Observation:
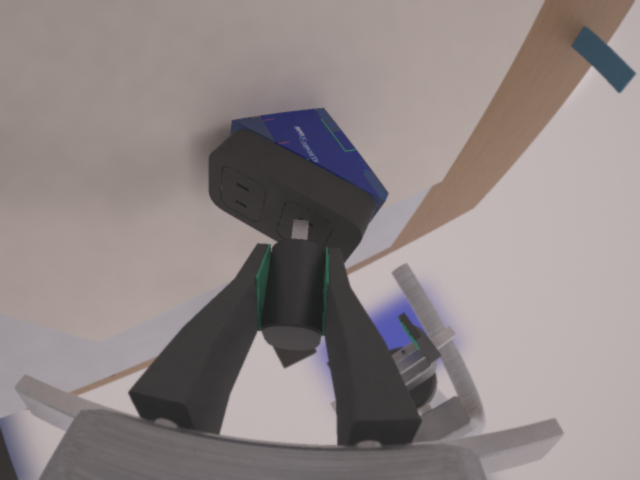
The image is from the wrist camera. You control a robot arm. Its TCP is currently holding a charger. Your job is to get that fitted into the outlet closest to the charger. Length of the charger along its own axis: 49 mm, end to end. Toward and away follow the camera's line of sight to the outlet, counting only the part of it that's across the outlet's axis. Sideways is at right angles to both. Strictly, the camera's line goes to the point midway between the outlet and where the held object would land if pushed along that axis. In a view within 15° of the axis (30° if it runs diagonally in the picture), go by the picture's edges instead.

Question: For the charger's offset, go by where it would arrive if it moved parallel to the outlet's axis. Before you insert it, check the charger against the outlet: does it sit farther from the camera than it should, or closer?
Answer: Closer
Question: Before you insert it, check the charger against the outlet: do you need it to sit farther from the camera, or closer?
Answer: Farther
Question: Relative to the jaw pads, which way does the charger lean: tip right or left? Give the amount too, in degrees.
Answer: 0 deg
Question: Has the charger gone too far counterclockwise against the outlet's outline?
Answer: Yes
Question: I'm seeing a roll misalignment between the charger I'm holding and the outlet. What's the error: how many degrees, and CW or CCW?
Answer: 14° CCW
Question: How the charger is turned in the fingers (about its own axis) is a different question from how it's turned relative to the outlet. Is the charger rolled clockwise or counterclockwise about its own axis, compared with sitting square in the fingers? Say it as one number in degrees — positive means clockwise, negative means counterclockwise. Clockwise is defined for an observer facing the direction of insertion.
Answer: 0
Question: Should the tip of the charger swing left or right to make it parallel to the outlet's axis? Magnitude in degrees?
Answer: 21 deg right
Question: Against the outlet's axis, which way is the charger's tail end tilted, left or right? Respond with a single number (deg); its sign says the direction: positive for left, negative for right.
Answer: -21
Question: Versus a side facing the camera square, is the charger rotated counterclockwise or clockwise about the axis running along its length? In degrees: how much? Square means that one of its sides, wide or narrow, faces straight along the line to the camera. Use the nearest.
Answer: 3 deg counterclockwise
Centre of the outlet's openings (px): (302, 229)
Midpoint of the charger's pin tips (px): (301, 229)
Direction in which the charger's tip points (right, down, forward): [0.04, -0.82, 0.57]
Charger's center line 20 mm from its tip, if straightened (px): (279, 264)
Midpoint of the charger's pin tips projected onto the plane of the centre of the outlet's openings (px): (304, 223)
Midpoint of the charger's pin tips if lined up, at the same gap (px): (299, 235)
